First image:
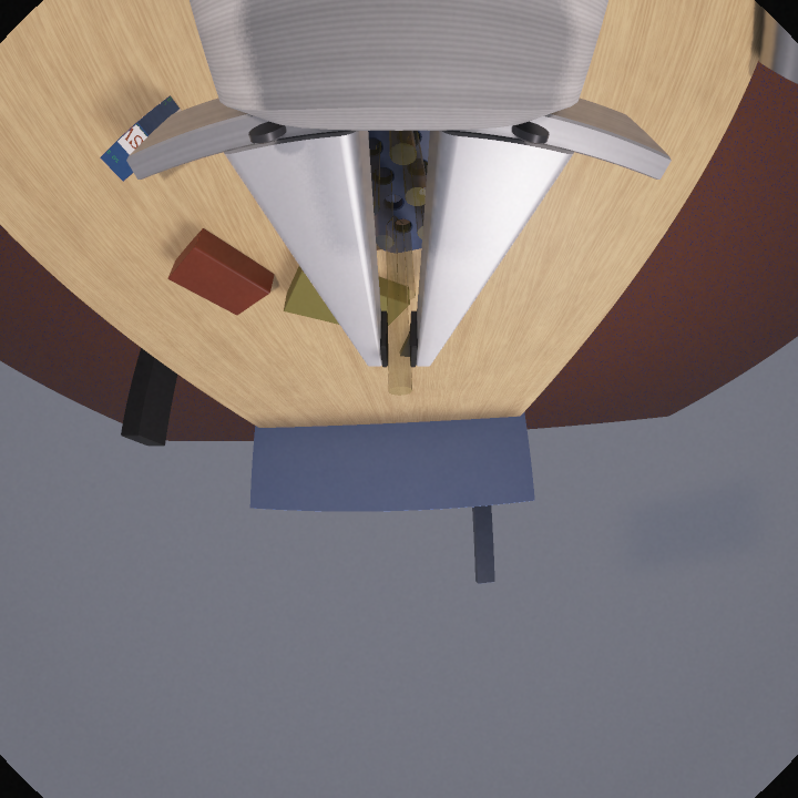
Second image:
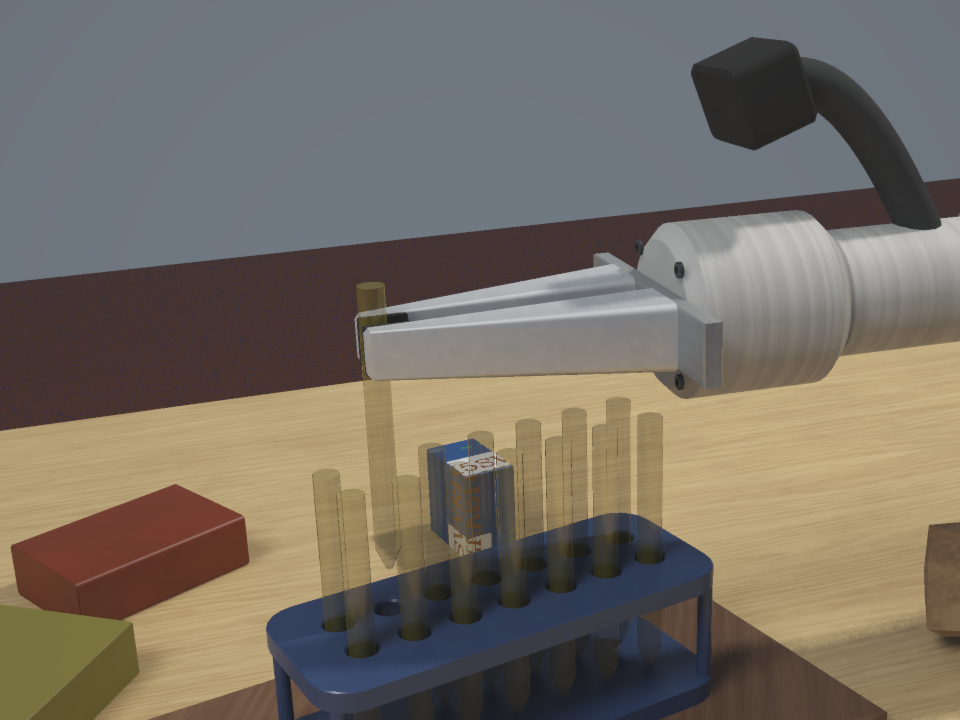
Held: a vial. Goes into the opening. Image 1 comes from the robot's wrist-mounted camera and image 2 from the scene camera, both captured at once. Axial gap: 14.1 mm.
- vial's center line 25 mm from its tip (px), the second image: (384, 495)
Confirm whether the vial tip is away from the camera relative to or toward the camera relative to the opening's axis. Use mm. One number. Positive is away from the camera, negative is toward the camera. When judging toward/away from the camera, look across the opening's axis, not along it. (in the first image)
-0.8
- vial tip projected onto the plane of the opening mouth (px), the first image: (393, 201)
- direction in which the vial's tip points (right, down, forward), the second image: [0.04, 0.94, 0.32]
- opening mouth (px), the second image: (389, 607)
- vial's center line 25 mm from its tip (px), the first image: (395, 251)
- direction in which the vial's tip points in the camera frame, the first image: [-0.03, -0.94, 0.35]
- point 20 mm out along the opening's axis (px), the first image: (394, 225)
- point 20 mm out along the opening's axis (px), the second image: (385, 551)
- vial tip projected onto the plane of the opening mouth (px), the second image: (392, 607)
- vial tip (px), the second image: (389, 567)
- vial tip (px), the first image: (394, 217)
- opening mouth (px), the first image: (393, 202)
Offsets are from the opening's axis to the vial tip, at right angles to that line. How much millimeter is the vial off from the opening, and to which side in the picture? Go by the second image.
0.8 mm to the right
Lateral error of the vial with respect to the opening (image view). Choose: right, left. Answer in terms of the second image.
Right
